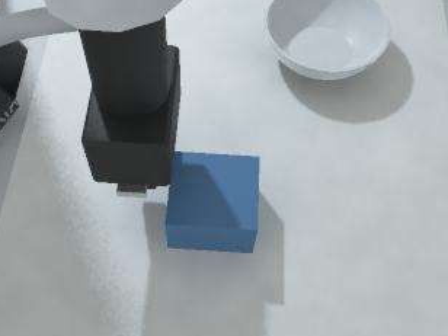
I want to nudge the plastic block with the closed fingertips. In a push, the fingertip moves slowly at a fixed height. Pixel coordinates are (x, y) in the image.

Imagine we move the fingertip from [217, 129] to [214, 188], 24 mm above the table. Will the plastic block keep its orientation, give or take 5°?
Yes
